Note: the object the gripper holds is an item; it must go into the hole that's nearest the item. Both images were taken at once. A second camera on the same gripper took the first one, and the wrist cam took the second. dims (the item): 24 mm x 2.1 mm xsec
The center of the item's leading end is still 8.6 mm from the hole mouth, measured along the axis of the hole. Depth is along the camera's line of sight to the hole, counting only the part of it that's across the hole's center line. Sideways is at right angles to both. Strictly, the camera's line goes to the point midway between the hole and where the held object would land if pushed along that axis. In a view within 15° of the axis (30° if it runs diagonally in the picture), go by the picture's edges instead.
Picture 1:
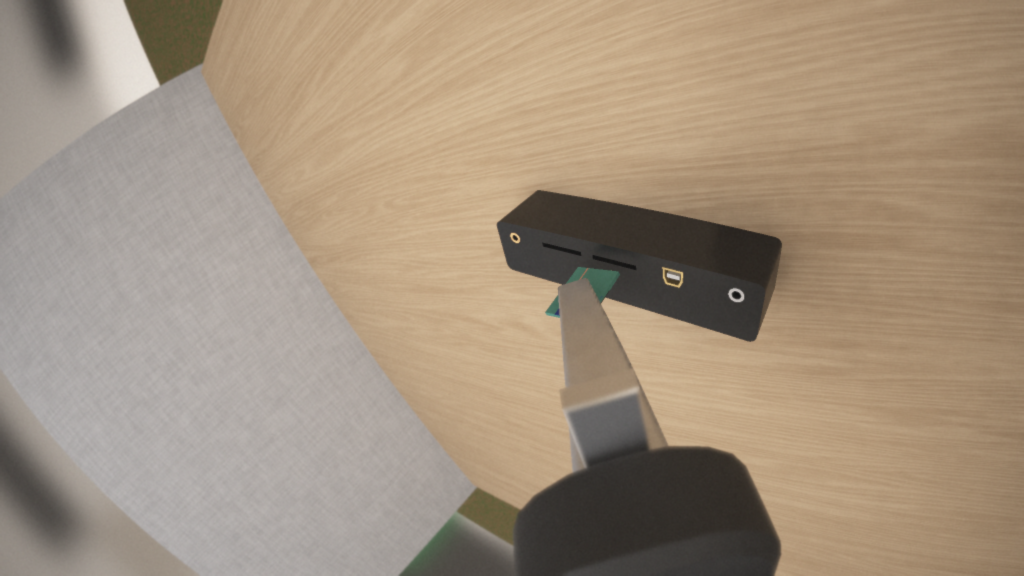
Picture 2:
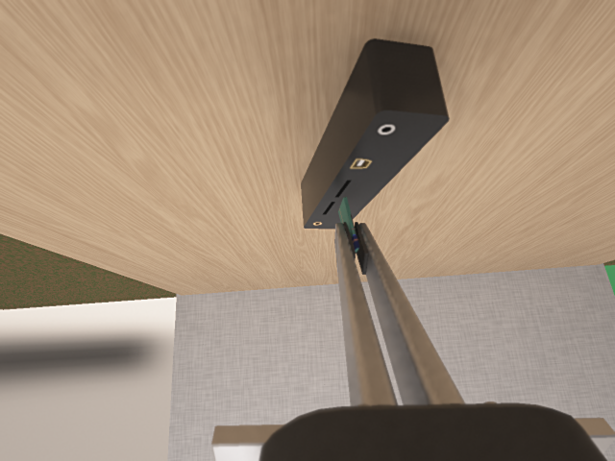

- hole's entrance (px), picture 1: (613, 262)
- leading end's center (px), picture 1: (598, 270)
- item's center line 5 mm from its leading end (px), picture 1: (593, 277)
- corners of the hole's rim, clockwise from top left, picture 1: (592, 254), (636, 265), (636, 270), (592, 259)
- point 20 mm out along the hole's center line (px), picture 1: (594, 286)
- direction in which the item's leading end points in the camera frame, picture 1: [0.56, -0.70, 0.45]
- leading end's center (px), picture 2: (342, 204)
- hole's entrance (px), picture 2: (342, 189)
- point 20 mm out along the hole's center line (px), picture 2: (346, 219)
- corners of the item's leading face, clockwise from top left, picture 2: (343, 197), (346, 196), (341, 210), (338, 211)
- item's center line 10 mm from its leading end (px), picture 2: (345, 219)
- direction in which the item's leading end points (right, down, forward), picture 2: [-0.20, -0.94, 0.29]
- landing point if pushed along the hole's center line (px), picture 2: (340, 191)
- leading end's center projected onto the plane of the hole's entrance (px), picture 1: (606, 260)
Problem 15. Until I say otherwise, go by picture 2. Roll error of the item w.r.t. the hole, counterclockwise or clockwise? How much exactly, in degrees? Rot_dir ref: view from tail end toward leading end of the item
counterclockwise, 11°
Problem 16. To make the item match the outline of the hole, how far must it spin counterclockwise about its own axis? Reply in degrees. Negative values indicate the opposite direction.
-11
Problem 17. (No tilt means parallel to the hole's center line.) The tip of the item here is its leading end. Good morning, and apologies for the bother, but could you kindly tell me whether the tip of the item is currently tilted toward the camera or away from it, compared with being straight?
Toward
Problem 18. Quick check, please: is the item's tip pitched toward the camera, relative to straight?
Yes
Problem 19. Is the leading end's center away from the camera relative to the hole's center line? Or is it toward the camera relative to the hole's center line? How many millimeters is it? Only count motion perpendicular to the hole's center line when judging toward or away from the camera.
away, 3.8 mm
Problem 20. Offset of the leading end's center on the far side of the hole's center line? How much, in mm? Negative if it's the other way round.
3.8
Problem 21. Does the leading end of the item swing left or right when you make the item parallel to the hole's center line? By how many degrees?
right, 8°
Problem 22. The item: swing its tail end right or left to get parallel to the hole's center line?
left
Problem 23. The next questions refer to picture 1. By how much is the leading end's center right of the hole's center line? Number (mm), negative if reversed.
-3.2
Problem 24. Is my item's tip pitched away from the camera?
No.
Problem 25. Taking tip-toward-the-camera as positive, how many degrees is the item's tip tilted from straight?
6 degrees
